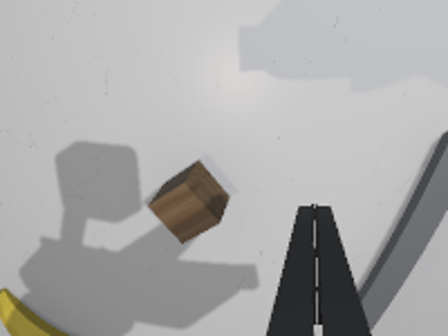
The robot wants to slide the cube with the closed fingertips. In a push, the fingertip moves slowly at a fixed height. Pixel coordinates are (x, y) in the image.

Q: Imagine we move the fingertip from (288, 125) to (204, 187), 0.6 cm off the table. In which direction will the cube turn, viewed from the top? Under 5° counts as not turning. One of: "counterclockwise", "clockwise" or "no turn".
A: no turn
